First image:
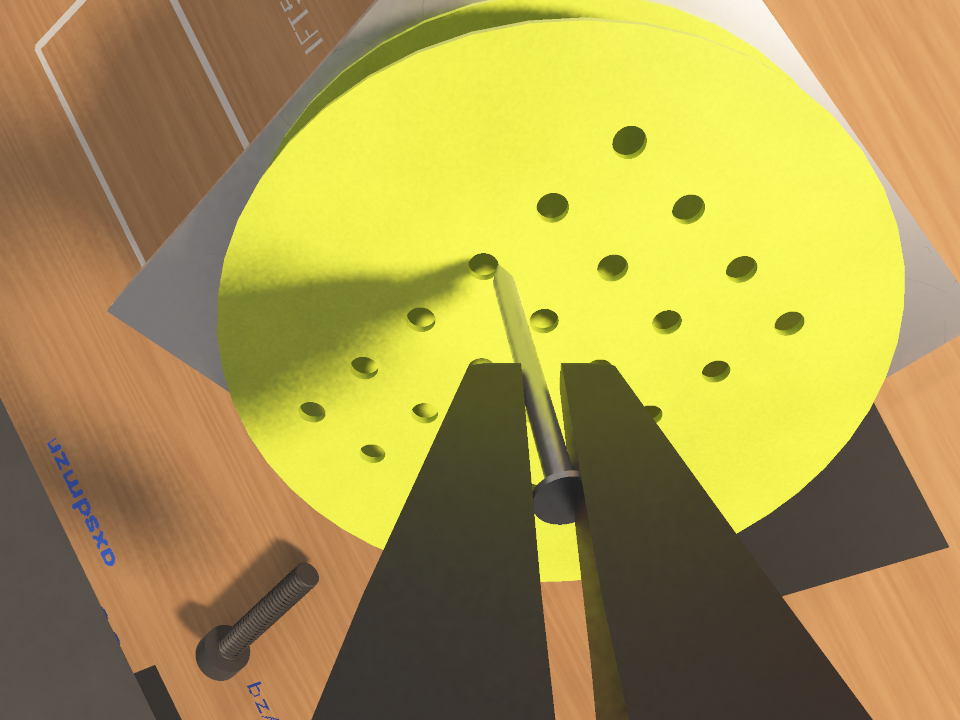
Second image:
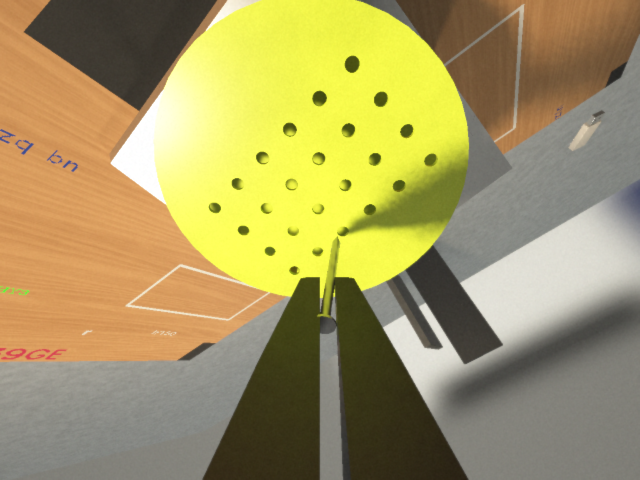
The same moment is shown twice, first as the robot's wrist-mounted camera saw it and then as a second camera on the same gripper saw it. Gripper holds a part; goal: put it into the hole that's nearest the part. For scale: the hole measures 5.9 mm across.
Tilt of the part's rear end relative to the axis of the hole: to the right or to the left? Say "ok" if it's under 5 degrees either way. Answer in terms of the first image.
Right
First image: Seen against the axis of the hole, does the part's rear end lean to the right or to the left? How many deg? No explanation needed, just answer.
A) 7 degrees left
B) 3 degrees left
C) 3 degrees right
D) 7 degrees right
D
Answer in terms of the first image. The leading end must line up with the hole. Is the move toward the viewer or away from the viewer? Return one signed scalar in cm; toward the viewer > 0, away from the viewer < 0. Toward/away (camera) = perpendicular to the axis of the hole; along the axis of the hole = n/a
-0.14
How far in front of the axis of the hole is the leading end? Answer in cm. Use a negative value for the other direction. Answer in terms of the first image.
0.14
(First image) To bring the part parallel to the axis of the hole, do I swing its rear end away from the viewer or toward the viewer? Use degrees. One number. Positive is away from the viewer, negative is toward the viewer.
0
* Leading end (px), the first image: (498, 265)
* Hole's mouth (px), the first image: (483, 266)
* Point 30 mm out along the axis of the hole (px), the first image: (484, 362)
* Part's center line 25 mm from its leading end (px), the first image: (521, 343)
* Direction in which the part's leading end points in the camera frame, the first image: [-0.12, -0.59, 0.80]
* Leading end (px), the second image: (337, 236)
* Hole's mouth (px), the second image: (342, 231)
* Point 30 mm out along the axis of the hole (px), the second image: (346, 268)
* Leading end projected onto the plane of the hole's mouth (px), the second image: (337, 234)
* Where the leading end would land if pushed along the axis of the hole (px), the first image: (498, 259)
